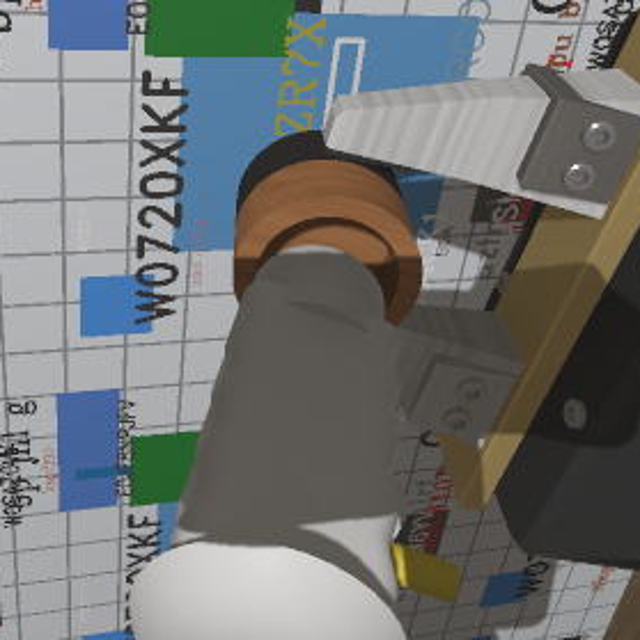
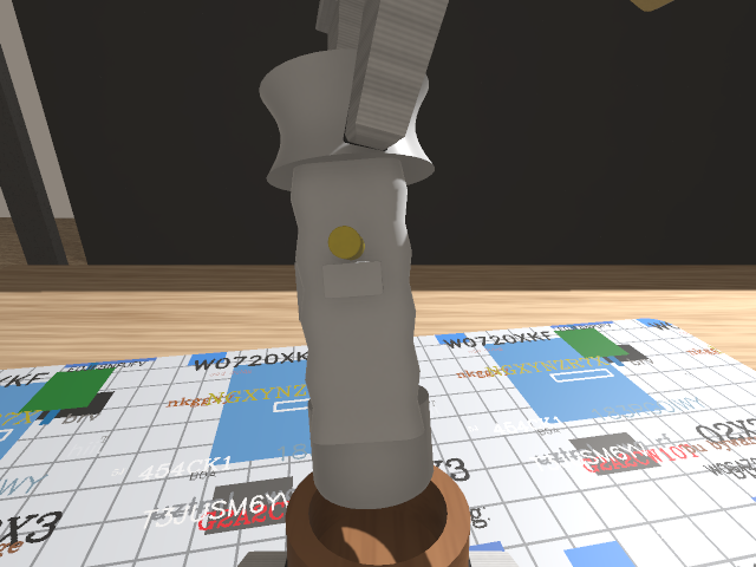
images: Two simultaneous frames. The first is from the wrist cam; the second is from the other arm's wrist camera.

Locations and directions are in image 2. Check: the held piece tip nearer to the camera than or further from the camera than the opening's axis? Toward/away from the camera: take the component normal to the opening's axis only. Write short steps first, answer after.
Image 2: tip at x=374, y=475, opening at x=377, y=504
Image 1: tip at x=317, y=296, opening at x=327, y=277
Let g be the gap along the axis, d the offset away from image 2's camera, and s the offset to the right in image 2
s ≈ -0.7 mm
In image 2 it looks 4.6 mm out along the axis: 0.77 g + 0.64 d = 4.6
In image 1 it looks -1.9 mm across the axis (right is positive): -0.92 d + 0.38 s = -1.9
Solving: g = 4.5 mm, d = 1.8 mm
Answer: Further
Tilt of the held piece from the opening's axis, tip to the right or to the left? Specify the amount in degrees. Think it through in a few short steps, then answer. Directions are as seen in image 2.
Tip at x=374, y=475
50 mm back along its center line: x=352, y=190
If it were straight, that would be at x=373, y=184
The difference has a component of 22.4 px to the left
At about 6.14 px/mm, that's 22.4 / 6.14 = 3.6 mm
Its back end leans asin(3.6 / 50) = 4° that way, so its tip points to the right
Answer: Right, 4°
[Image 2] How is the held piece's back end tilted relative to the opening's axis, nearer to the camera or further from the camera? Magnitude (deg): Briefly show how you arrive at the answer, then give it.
If it were straight, the held piece would be seen about 54° from end-on
It's seen about 62° from end-on
Its back end leans 62 - 54 = 8° further from the camera, so its tip points nearer to the camera
Answer: Further, 8°
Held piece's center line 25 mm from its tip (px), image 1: x=298, y=419
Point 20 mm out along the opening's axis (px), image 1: x=337, y=364
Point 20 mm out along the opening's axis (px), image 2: x=377, y=398
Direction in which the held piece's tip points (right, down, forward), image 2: [0.07, 1.00, 0.03]
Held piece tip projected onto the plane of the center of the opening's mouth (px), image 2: x=374, y=497
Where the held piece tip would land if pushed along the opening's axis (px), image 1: x=316, y=278
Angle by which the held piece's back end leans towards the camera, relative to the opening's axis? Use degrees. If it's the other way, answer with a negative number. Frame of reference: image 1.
-1
